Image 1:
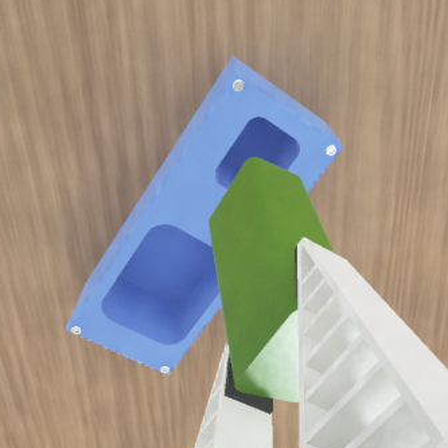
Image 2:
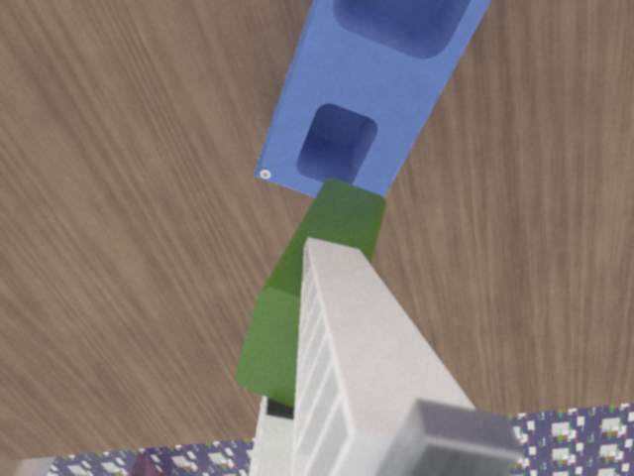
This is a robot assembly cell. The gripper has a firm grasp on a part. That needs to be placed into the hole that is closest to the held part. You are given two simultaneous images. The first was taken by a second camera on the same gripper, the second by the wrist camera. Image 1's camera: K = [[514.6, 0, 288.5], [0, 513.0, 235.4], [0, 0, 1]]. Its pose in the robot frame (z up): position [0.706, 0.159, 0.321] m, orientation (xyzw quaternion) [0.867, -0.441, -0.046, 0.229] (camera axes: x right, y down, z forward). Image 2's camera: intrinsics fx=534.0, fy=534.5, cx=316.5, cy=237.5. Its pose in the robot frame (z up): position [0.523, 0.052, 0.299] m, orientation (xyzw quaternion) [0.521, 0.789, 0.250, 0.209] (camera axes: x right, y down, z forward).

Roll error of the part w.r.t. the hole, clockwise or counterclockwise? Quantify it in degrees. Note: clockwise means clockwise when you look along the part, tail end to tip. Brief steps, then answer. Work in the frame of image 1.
Across its tip, its midline runs from (226, 191) to (281, 213)
Matched to the hole, that would run from (228, 188) to (280, 215)
So it's rolled about 5° counterclockwise
Final answer: 5° counterclockwise

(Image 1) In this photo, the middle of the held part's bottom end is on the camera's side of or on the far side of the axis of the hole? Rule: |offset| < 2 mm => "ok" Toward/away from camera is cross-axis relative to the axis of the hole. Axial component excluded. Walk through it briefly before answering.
Image 1: tip at (255, 202), hole at (257, 162)
Image 2: tip at (343, 227), hole at (335, 148)
Let g be the gap along the axis, d the offset away from image 1's camera, and s the offset to the right in image 1
s ≈ -4.6 mm
In image 1 it looks 16.3 mm out along the axis: 0.31 g + 0.95 d + 0.03 s = 16.3
In image 2 it looks 32.0 mm out along the axis: 0.47 g - 0.78 d + 0.41 s = 32.0
Solving: g = 65.4 mm, d = -4.0 mm
Final answer: camera's side

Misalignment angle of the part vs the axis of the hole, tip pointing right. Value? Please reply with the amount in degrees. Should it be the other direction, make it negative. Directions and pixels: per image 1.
-4

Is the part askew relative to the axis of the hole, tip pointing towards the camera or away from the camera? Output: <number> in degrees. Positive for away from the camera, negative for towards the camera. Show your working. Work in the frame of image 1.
If it were straight, the part would be seen about 23° from end-on
It's seen about 36° from end-on
Its tail end leans 36 - 23 = 13° away from the camera, so its tip points towards the camera
Final answer: -13
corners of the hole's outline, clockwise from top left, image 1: (255, 111), (305, 145), (258, 208), (209, 178)
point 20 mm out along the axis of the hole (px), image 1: (259, 174)
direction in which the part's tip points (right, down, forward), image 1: [-0.22, -0.61, 0.76]
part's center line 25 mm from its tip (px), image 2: (331, 255)
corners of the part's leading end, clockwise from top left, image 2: (325, 175), (390, 198), (359, 275), (300, 253)
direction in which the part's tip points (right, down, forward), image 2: [0.22, -0.45, 0.87]
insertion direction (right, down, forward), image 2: [0.07, -0.61, 0.79]
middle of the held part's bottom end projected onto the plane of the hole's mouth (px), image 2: (347, 151)
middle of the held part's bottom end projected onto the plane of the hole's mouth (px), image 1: (247, 156)

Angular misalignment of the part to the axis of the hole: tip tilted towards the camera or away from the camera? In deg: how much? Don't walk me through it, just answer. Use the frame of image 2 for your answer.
10° away

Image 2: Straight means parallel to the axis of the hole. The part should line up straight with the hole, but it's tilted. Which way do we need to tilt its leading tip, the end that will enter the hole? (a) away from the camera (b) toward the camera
b
